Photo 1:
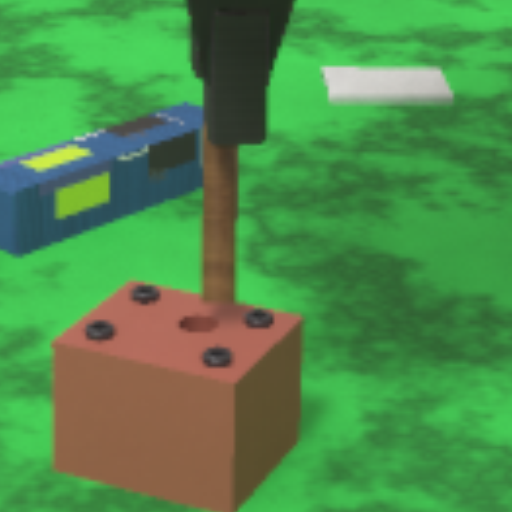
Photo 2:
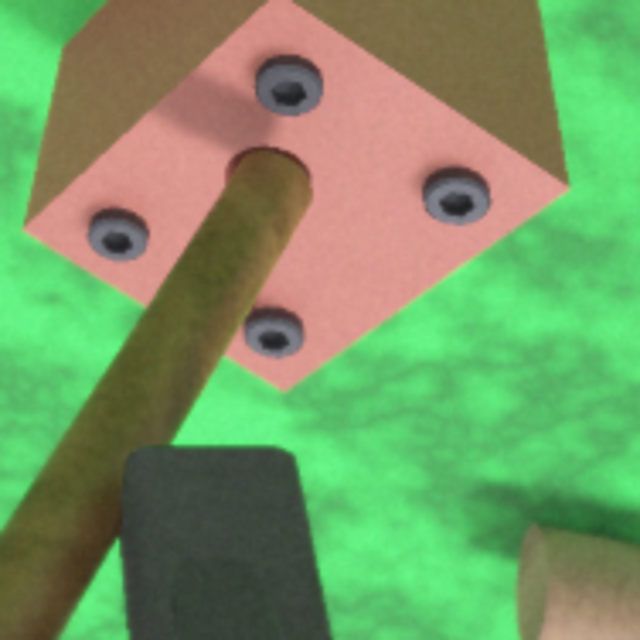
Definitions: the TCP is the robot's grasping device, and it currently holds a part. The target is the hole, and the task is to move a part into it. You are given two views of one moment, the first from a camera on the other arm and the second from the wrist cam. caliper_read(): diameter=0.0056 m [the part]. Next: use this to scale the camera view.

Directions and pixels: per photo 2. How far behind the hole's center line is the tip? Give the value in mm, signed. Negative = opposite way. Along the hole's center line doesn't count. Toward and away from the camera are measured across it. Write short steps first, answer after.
Photo 2: tip at (274, 184), hole at (267, 178)
Photo 1: tip at (218, 302), hole at (198, 324)
Let g be the gap along the axis, d the offset away from photo 2's camera, and s the offset to the right in photo 2
s ≈ 0.5 mm
In photo 2 it looks 0.3 mm out along the axis: 0.69 g + 0.72 d = 0.3
In photo 1 it looks 3.5 mm out along the axis: 0.9 g - 0.09 d - 0.42 s = 3.5
Solving: g = 3.8 mm, d = -3.2 mm
=> -3.2
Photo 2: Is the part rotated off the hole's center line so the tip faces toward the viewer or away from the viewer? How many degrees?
4 degrees away
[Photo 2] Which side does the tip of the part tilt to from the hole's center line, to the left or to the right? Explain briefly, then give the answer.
Tip at (274, 184)
30 mm back along its center line: (84, 494)
If it were straight, that would be at (258, 565)
The difference has a component of 178.1 px to the left
At about 17.94 px/mm, that's 178.1 / 17.94 = 9.9 mm
Its tail end leans asin(9.9 / 30) = 19° that way, so its tip points to the right
=> right
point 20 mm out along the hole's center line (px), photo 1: (200, 207)
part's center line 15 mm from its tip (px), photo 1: (219, 207)
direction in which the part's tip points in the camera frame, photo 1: [-0.01, 1.00, -0.04]
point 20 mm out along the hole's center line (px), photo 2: (256, 399)
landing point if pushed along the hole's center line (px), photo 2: (276, 147)
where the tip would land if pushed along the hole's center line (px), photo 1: (218, 323)
